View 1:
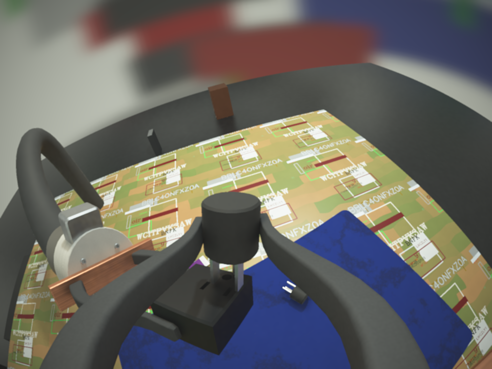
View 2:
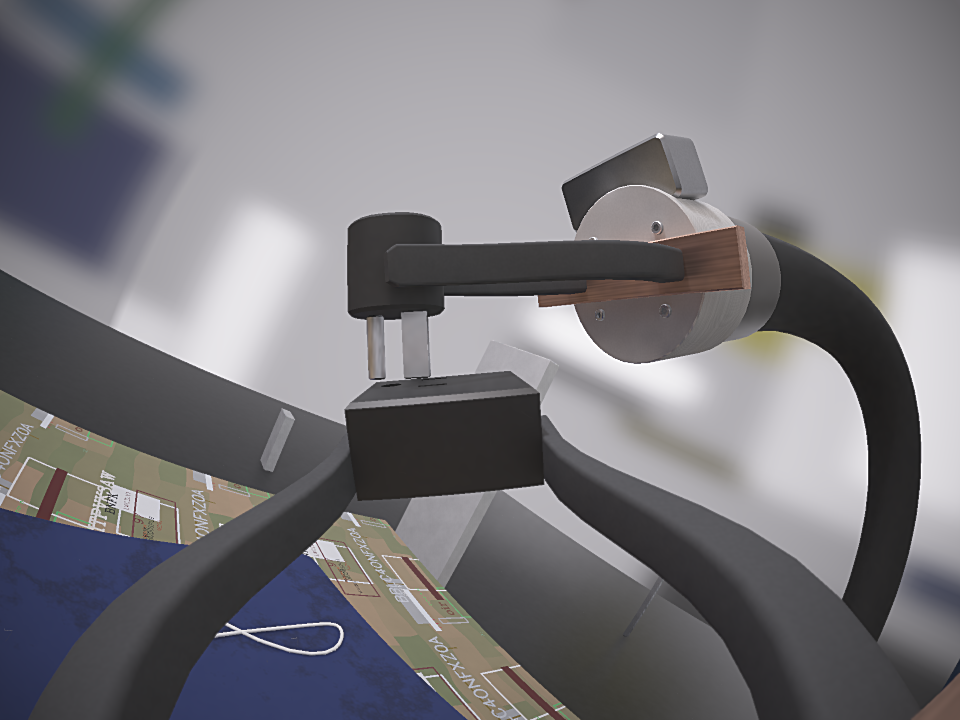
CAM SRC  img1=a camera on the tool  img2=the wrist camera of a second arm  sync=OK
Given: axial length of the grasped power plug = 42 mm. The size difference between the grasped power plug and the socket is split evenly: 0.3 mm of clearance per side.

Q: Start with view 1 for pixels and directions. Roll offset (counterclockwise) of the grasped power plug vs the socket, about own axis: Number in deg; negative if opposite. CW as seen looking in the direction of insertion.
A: 1
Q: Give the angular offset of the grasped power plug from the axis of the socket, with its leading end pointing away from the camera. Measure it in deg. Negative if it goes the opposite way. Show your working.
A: Leading end at [231, 278]
30 mm back along its center line: [231, 225]
If it were straight, that would be at [226, 223]
The difference has a component of 1.9 px closer to the camera
At about 0.78 px/mm, that's 1.9 / 0.78 = 2.4 mm
Its tail end leans asin(2.4 / 30) = 5° that way, so its leading end points farther from the camera
Answer: 5
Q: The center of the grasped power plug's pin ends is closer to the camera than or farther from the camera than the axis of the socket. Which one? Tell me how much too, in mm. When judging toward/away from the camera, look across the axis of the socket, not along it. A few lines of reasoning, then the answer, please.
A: View 1: leading end at [231, 278], socket at [221, 283]
View 2: leading end at [399, 378], socket at [413, 383]
Let g be the gap along the axis, d the offset away from view 1's camera, and s the offset to the right in view 1
s ≈ 5.4 mm
In view 1 it looks 1.6 mm out along the axis: 0.82 g + 0.57 d - 0.02 s = 1.6
In view 2 it looks -3.7 mm across the axis (right is positive): -0.9 d - 0.44 s = -3.7
Solving: g = 1.1 mm, d = 1.5 mm
Answer: 1.5 mm farther
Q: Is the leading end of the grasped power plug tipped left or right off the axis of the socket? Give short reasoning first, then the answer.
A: Leading end at [231, 278]
30 mm back along its center line: [231, 225]
If it were straight, that would be at [226, 223]
The difference has a component of 4.3 px right
At about 2.24 px/mm, that's 4.3 / 2.24 = 1.9 mm
Its tail end leans asin(1.9 / 30) = 4° that way, so its leading end points left
Answer: left
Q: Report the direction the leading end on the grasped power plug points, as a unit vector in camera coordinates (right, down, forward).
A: [-0.02, 0.97, 0.25]
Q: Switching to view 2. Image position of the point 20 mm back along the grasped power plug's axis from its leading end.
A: [396, 304]
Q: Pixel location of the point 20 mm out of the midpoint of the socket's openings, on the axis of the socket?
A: [406, 305]
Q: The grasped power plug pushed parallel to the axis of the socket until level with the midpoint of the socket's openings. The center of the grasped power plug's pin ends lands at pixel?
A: [399, 382]
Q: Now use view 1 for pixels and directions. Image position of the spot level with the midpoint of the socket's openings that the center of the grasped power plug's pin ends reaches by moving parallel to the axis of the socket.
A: [232, 280]
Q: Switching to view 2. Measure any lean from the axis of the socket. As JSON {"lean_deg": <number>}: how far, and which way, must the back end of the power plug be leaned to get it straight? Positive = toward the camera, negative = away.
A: {"lean_deg": 5}
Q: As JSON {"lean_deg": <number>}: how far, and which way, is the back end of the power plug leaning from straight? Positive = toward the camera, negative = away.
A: {"lean_deg": -5}
